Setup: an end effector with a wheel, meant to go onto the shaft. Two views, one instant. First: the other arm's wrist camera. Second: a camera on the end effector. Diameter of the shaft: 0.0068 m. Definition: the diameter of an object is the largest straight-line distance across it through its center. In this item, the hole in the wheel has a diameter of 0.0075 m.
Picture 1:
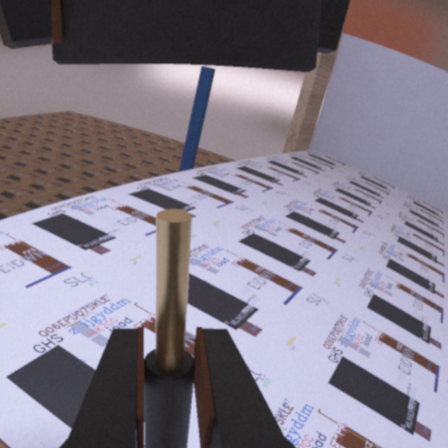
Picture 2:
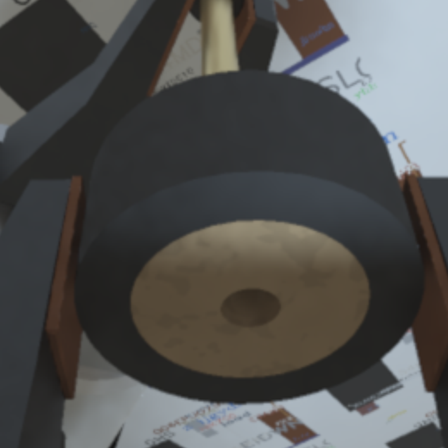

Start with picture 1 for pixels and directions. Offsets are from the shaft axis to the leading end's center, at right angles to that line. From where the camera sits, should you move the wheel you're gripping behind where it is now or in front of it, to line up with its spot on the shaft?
In front
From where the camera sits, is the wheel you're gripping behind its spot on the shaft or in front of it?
Behind
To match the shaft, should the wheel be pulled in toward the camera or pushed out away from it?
Pulled in
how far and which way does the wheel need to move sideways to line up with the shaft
1 mm left
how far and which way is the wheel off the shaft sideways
1 mm right
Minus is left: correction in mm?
-1 mm
